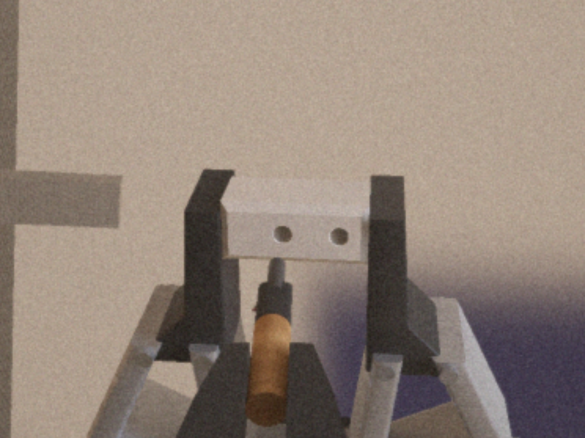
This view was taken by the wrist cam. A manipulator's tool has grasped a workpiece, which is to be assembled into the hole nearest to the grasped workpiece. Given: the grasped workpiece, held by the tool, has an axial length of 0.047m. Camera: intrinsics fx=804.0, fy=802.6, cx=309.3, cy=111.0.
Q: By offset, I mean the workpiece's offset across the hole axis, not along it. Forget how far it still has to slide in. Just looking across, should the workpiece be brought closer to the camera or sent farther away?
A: closer
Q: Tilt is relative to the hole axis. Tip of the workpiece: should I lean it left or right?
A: Right.
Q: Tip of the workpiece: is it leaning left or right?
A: Left.
